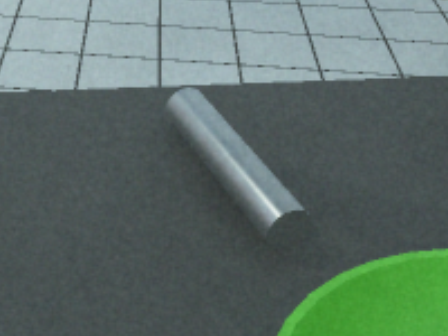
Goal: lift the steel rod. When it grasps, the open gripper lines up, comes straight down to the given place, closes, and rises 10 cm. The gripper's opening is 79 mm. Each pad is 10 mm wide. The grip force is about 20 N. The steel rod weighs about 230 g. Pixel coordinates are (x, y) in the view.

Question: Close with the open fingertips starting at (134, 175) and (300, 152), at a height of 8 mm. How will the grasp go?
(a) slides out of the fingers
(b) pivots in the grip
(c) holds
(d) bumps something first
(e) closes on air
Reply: c
